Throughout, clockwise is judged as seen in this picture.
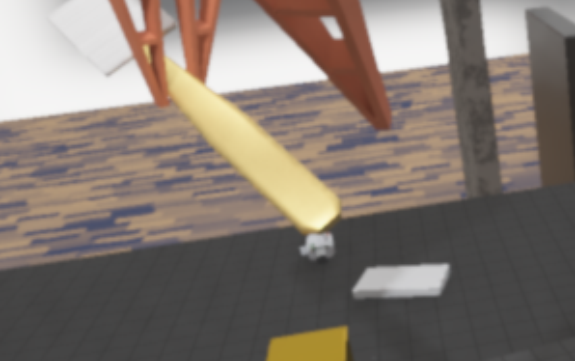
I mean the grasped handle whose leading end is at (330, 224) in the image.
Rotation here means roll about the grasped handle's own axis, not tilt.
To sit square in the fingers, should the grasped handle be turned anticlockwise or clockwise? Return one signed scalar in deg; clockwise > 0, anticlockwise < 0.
28.6
